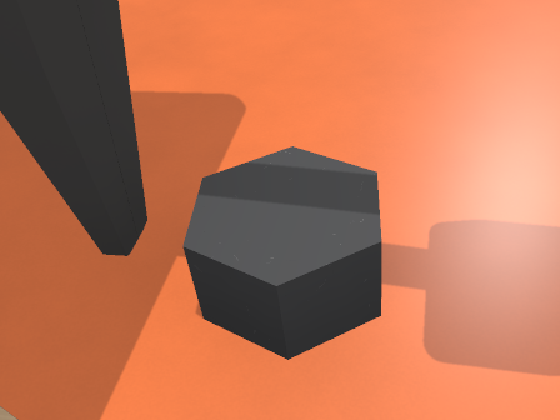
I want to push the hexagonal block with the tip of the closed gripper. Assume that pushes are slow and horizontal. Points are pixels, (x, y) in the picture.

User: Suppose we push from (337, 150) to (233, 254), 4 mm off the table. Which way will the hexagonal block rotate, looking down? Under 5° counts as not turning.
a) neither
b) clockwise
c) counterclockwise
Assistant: c
